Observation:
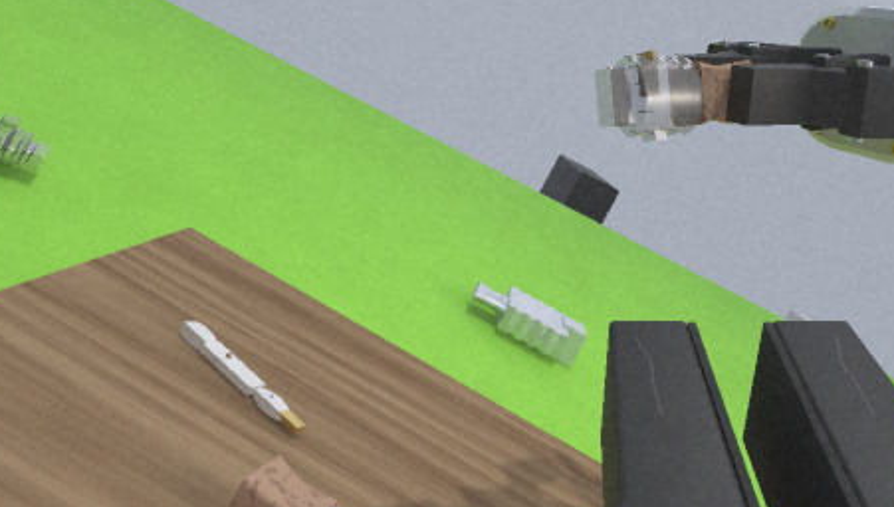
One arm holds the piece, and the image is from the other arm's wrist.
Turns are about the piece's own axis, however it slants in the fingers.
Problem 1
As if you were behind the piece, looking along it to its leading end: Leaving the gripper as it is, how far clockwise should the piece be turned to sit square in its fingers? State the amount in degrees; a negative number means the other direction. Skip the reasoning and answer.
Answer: -15
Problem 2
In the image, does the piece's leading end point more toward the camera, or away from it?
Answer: Toward
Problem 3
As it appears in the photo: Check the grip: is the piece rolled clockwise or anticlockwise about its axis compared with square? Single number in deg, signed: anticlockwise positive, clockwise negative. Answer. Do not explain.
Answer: 15
